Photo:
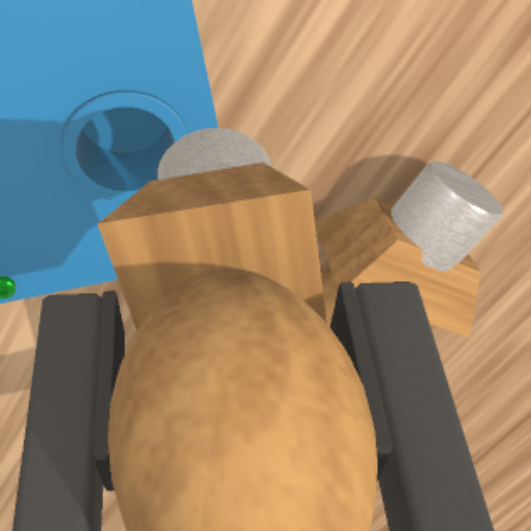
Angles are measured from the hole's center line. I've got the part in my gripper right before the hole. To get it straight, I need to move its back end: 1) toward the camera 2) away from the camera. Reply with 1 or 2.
1

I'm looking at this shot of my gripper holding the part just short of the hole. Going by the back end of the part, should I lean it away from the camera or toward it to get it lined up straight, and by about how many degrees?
Toward the camera, 4°

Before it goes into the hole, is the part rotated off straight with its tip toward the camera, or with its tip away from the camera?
It's rotated with its tip toward the camera.

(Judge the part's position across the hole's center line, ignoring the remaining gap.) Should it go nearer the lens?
No

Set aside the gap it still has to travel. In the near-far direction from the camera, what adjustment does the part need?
Move it farther from the camera.

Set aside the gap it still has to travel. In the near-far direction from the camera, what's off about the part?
It's too near the camera.

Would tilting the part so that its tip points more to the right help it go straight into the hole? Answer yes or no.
no

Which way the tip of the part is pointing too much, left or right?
It points too much to the right.

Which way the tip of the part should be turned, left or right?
It should be turned to the left.

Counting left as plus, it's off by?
-16.4 mm

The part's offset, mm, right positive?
16.4 mm
